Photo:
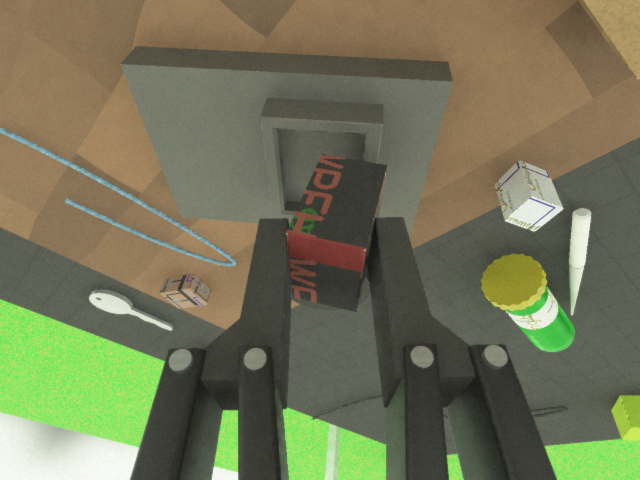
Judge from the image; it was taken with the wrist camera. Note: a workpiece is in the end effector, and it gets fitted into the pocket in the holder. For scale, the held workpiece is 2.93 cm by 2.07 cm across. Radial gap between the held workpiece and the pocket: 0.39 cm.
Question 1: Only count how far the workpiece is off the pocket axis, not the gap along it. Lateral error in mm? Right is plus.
11.0 mm

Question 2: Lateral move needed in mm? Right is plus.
-11.0 mm

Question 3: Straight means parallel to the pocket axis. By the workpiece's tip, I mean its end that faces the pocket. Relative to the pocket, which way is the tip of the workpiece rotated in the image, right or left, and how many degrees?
Right, 10 degrees

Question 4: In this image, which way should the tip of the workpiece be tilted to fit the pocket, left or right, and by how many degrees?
Left, 10 degrees

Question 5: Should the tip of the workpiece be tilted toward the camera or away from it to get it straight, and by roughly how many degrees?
Toward the camera, 2°

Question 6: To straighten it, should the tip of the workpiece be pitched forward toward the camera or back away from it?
The tip should be pitched forward toward the camera.
